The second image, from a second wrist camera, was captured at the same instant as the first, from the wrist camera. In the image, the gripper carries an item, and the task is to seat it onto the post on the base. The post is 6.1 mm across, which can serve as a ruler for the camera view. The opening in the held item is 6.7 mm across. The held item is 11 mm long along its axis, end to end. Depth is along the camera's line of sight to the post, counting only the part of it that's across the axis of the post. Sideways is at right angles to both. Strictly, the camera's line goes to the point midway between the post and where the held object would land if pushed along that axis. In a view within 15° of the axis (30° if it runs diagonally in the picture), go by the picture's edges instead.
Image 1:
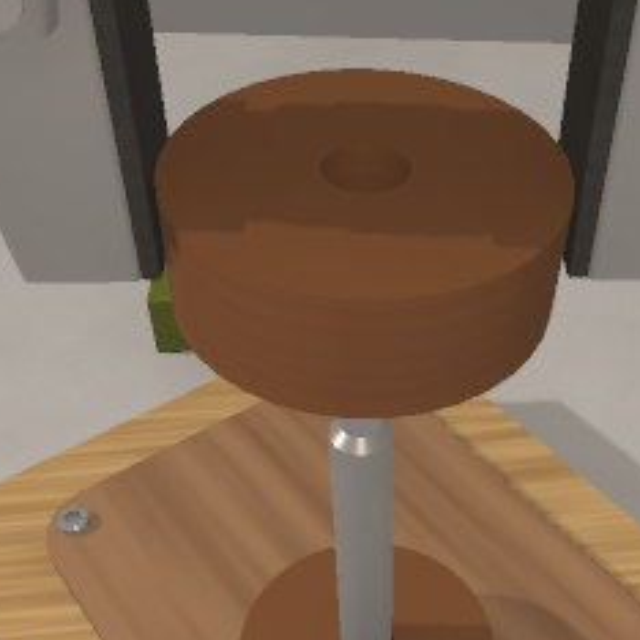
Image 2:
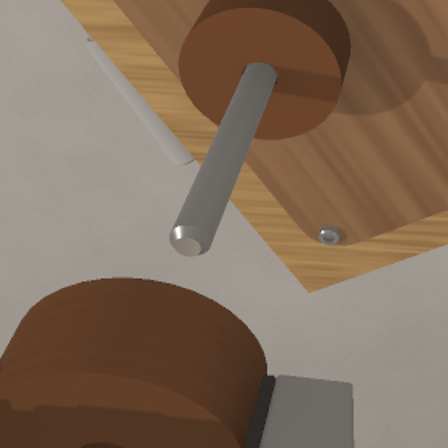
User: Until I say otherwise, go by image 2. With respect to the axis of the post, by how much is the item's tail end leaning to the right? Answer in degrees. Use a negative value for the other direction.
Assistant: 2

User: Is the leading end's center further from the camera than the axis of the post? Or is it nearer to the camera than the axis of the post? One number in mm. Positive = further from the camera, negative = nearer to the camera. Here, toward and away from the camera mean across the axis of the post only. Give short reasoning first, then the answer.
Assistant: Image 2: leading end at (143, 360), post at (187, 247)
Image 1: leading end at (362, 286), post at (360, 423)
Let g be the gap along the axis, d the offset away from image 2's camera, and s the offset to the right in image 2
s ≈ 0.5 mm
In image 2 it looks 13.1 mm out along the axis: 0.8 g + 0.61 d = 13.1
In image 1 it looks 11.1 mm out along the axis: 0.7 g - 0.68 d - 0.2 s = 11.1
Solving: g = 16.2 mm, d = 0.2 mm
=> 0.2

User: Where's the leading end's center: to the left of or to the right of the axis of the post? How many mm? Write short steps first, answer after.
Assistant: Leading end at (143, 360), post at (187, 247)
Gap along the axis ≈ 16.2 mm
Pushed straight on, it lands at (190, 249)
Its miss has a component of 3.7 px to the right
Scale that way ≈ 7.08 px/mm
Offset = 3.7 / 7.08 = 0.5 mm
=> 0.5 mm right
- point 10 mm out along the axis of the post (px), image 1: (358, 341)
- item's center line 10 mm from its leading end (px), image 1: (365, 180)
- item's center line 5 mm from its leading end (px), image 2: (127, 403)
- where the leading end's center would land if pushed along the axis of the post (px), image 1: (365, 426)

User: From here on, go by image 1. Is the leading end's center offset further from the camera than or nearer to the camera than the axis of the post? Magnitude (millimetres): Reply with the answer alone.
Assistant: 0.4 mm nearer
